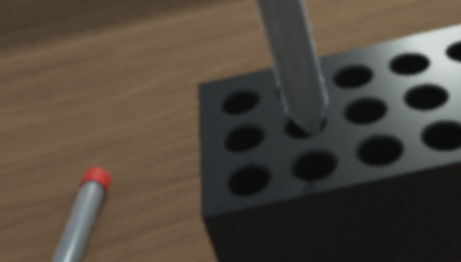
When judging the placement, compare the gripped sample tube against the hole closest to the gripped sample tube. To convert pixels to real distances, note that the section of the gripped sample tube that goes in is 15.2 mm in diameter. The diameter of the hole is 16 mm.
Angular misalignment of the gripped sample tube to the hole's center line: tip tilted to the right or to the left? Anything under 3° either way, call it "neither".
neither

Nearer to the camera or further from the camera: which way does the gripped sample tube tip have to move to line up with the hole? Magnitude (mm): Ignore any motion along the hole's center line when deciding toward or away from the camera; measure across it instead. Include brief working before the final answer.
Tip at [313, 130], hole at [313, 164]
Gap along the axis ≈ 9.5 mm
Pushed straight in, it lands at [317, 150]
Its miss has a component of 13.0 px further from the camera
Scale that way ≈ 1.78 px/mm
Offset = 13.0 / 1.78 = 7.3 mm
Answer: Nearer, 7.3 mm

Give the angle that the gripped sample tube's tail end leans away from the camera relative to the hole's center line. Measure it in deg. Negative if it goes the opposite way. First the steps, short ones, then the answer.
If it were straight, the gripped sample tube would be seen about 51° from end-on
It's seen about 45° from end-on
Its tail end leans 51 - 45 = 6° nearer to the camera, so its tip points further from the camera
Answer: -6

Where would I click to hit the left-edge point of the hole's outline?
[292, 168]

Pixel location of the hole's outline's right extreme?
[334, 159]

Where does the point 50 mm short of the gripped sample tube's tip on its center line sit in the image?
[285, 24]

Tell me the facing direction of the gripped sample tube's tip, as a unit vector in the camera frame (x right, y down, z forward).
[0.21, 0.72, 0.66]

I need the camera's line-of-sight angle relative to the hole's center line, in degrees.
48°

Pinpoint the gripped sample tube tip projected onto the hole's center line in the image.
[309, 144]

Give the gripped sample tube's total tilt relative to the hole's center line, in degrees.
7°
